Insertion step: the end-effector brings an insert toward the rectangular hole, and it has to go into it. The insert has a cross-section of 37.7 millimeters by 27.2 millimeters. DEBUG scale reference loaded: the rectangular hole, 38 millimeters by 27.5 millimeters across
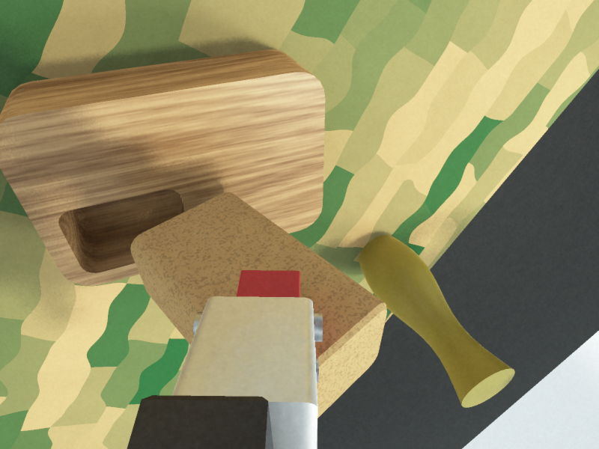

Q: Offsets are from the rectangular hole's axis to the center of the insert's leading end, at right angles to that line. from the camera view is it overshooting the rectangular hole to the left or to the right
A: to the right
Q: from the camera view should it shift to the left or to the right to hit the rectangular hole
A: to the left
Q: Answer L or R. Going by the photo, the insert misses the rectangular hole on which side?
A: R
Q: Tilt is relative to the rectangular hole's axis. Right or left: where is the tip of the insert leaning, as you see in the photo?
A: left
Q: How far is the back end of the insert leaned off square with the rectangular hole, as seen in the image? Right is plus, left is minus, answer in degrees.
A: 21°
